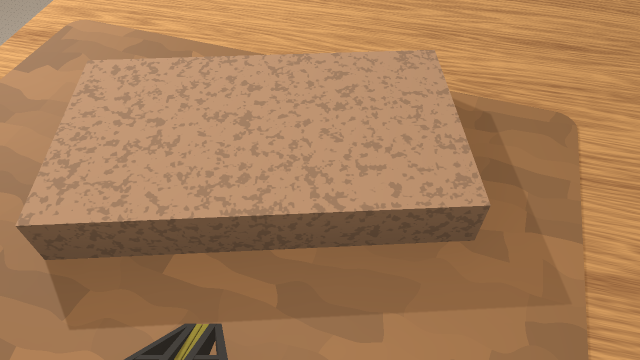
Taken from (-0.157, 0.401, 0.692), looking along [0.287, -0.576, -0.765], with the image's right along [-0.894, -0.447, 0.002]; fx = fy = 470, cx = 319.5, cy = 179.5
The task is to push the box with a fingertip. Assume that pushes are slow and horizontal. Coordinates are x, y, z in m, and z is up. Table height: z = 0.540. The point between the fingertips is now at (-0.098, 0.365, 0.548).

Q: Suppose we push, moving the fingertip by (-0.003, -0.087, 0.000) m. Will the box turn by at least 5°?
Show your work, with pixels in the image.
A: The push goes from (203, 330) to (330, 152).
In the image, it goes mostly up.
The center of mass is at (263, 142). Projected to the push's height, it's at (264, 147).
The push's line passes right of the center of mass.
Pushing up, right of the center of mass, turns it counterclockwise.
Answer: Yes.

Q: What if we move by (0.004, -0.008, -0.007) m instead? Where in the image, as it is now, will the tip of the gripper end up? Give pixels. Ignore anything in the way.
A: (210, 312)

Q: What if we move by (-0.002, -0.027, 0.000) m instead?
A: (255, 264)
